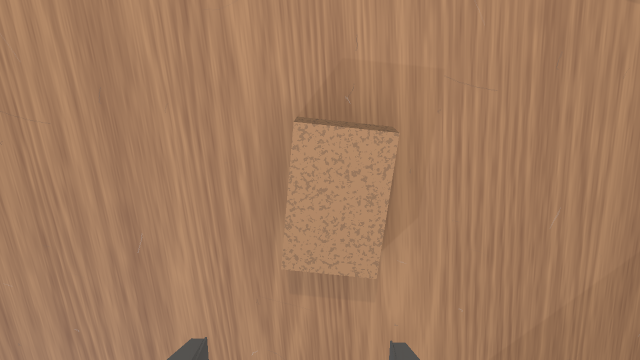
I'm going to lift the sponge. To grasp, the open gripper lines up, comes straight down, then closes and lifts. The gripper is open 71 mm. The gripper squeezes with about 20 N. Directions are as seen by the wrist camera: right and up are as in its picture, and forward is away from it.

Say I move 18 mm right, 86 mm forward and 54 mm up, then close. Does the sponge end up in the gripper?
Yes

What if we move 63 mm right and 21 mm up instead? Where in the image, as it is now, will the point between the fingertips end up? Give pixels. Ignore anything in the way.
[459, 300]

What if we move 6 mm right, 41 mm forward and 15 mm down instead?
[315, 349]
